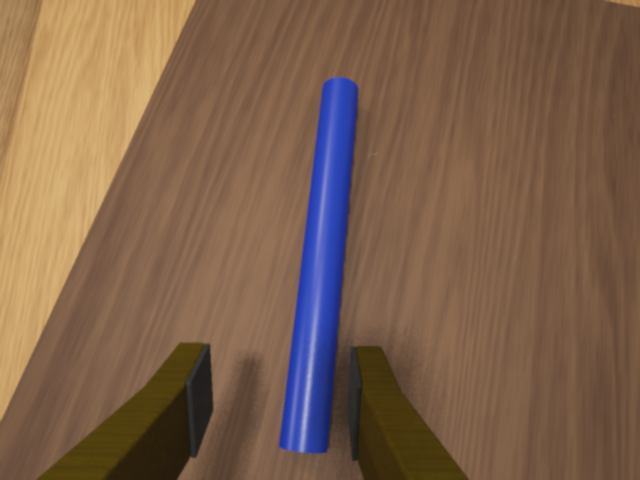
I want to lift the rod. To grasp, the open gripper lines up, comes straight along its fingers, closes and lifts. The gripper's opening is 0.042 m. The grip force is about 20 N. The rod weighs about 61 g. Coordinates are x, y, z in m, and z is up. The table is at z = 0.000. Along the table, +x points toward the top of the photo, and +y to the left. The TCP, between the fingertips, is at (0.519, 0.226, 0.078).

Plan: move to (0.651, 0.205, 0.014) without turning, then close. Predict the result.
It's held firmly, and lifts cleanly.

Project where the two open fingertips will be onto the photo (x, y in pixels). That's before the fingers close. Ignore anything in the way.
(295, 130) and (371, 132)
